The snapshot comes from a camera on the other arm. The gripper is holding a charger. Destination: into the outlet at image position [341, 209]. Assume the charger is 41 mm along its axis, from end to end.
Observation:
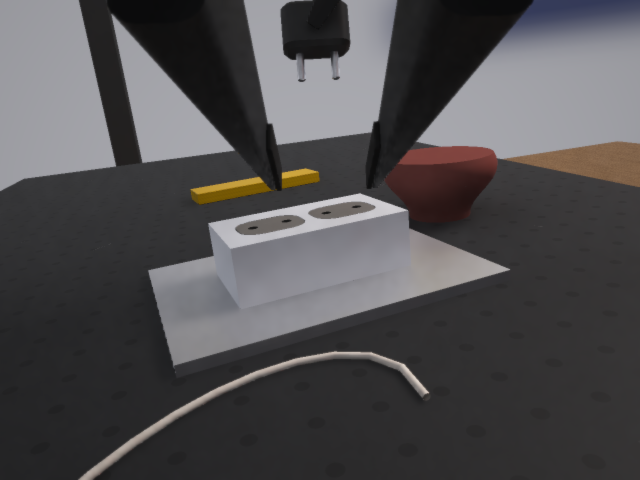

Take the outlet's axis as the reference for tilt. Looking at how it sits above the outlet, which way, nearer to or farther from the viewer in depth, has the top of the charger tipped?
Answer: Away from the viewer
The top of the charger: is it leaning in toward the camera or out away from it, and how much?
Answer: Out away from the camera, 20.7 degrees
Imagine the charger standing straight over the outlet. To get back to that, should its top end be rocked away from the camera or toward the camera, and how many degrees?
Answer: Toward the camera, 20.7 degrees.
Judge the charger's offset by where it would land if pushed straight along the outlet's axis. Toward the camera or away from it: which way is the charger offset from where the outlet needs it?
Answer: Away
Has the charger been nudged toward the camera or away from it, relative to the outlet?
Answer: Away from it
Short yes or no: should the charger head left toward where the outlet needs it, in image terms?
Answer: No
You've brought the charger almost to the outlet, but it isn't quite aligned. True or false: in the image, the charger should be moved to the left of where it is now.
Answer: False
